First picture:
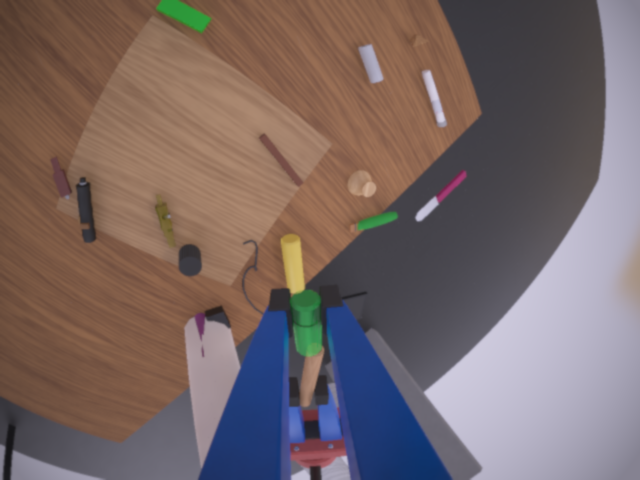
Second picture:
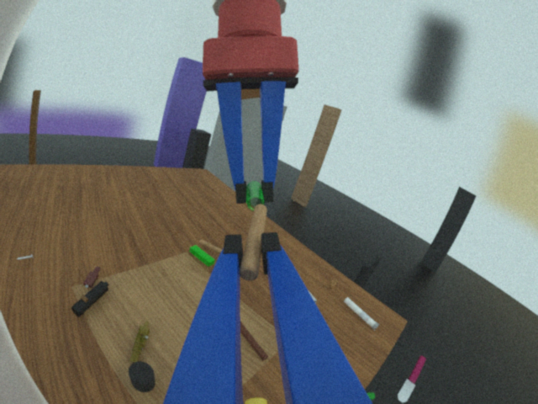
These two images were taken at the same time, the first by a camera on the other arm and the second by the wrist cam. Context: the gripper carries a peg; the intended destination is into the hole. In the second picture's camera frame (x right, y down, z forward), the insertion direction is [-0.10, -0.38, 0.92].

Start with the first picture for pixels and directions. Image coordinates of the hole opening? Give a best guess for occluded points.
[308, 346]

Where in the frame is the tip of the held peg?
[315, 348]

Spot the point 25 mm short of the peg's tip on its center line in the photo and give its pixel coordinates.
[311, 369]

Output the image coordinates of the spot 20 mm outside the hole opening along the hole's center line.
[310, 364]

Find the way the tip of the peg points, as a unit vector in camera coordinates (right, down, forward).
[0.13, -0.84, -0.52]

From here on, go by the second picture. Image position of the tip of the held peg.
[260, 209]

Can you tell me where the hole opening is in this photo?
[255, 203]

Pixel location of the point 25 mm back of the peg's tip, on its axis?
[257, 224]

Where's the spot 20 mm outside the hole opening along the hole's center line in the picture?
[256, 215]

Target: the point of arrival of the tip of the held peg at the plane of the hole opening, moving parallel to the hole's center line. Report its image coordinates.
[260, 206]

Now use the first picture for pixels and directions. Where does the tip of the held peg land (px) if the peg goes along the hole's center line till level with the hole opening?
[315, 342]

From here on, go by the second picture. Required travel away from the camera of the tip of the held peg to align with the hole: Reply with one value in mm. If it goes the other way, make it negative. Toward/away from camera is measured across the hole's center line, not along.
-2.5

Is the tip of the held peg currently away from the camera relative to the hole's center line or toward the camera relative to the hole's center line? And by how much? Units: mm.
2.5 mm away

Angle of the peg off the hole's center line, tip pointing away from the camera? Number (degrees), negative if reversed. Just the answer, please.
1

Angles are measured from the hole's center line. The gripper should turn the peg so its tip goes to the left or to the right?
So the tip goes to the left.

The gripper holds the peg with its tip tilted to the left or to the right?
The tip is tilted to the right.
